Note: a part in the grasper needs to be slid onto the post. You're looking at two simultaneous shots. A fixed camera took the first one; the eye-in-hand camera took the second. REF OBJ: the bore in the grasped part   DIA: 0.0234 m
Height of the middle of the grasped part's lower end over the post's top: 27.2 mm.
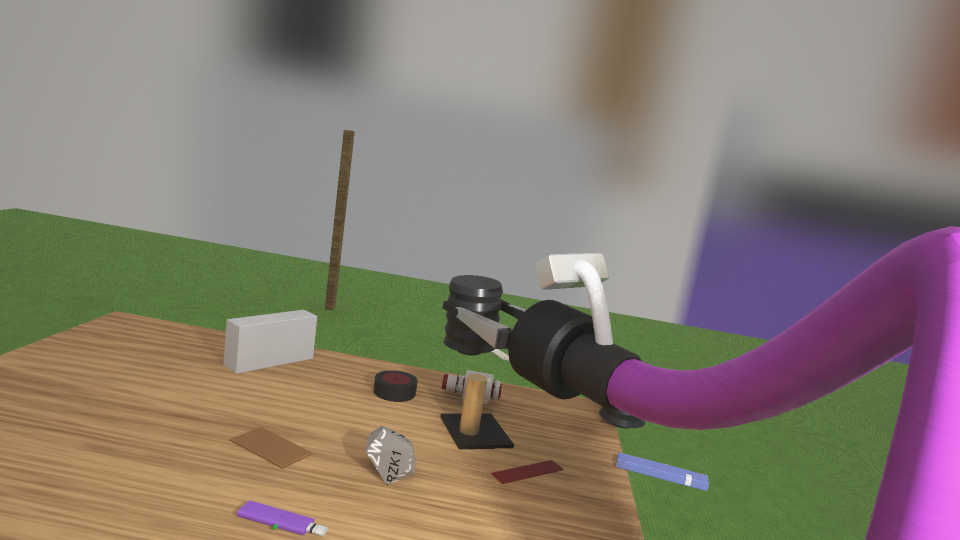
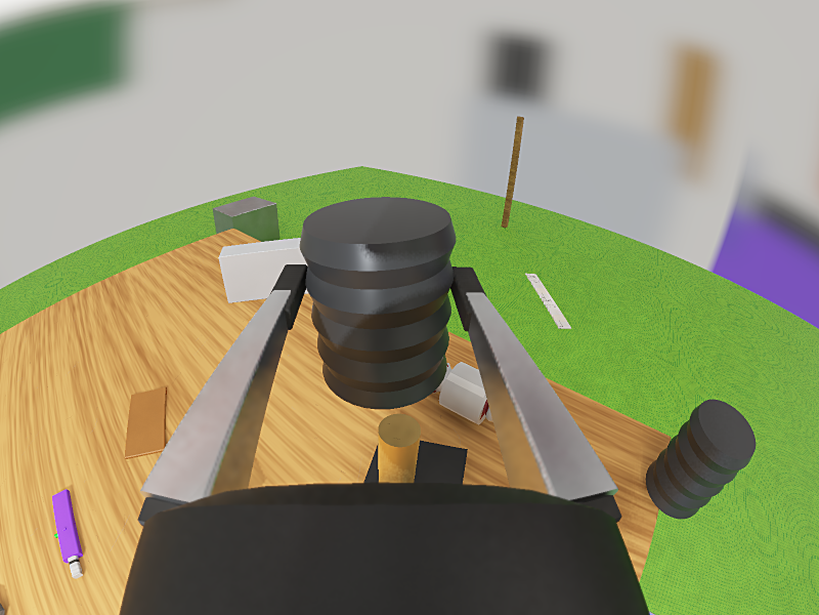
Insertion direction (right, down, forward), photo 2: [-0.06, 0.84, 0.54]
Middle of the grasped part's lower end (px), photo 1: [469, 350]
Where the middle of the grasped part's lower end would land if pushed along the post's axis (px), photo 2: [384, 411]
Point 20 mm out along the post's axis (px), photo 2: [401, 404]
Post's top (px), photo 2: [399, 429]
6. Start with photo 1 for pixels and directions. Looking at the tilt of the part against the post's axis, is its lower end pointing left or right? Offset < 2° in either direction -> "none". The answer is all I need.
Right
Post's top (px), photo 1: [477, 377]
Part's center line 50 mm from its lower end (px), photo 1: [473, 306]
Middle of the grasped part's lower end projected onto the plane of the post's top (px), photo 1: [465, 374]
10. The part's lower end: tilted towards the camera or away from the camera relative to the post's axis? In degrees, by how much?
Away, 2°
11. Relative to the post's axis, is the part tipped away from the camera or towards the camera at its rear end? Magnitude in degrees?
Towards, 2°
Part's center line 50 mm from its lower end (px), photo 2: [379, 282]
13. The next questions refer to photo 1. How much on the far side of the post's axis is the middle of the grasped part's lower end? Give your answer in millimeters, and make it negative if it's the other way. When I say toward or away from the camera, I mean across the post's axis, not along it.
5.2
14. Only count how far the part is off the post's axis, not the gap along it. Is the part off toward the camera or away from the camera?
away from the camera
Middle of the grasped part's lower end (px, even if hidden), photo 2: [385, 375]
